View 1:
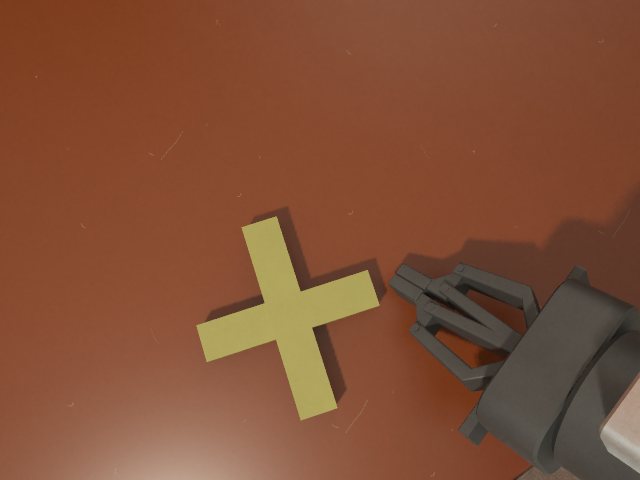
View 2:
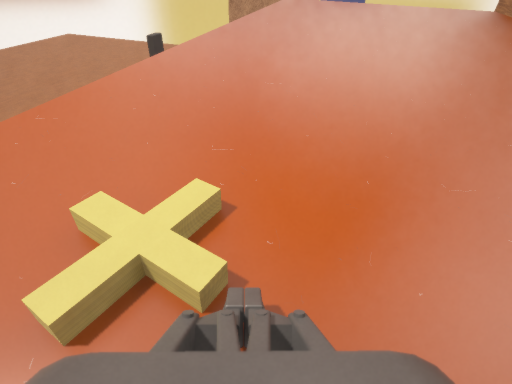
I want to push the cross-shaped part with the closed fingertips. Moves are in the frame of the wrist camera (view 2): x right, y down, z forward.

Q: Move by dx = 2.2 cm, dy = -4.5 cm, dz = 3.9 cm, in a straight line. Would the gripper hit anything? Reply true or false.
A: false
